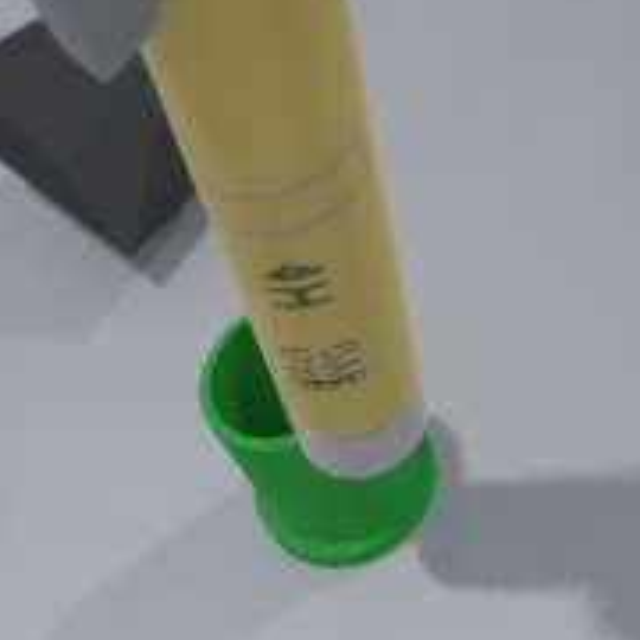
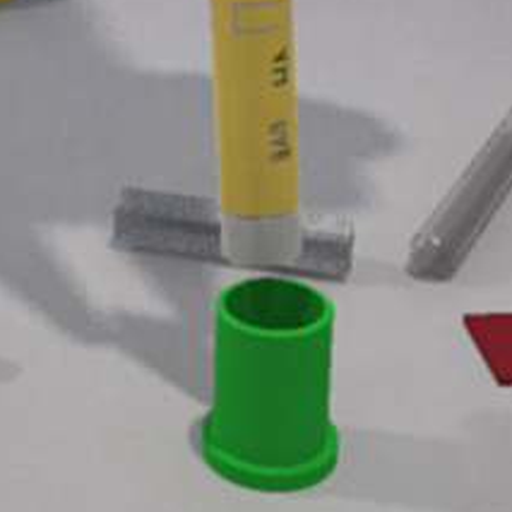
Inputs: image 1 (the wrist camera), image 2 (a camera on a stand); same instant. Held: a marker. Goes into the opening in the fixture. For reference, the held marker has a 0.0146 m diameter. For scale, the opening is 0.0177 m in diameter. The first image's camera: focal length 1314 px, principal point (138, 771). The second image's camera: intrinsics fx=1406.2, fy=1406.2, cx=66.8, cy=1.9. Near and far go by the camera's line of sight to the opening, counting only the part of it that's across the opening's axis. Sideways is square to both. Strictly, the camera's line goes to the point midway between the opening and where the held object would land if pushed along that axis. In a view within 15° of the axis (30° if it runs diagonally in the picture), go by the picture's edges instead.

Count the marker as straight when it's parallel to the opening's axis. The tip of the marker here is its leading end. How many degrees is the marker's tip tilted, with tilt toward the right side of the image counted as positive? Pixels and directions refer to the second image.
4°
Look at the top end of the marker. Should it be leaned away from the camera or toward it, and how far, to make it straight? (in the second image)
Toward the camera, 6 degrees
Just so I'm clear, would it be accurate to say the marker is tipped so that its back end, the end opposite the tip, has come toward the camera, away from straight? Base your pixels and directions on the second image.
No
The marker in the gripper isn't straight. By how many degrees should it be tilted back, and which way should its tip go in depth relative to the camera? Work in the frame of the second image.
6°, tip away from the camera
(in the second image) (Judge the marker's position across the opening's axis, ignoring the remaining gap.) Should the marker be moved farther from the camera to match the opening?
No
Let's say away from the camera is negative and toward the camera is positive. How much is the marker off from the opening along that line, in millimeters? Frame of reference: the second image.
-14.1 mm
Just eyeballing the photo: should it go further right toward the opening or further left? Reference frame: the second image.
It should go further right.
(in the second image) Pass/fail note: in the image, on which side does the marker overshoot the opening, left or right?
Left
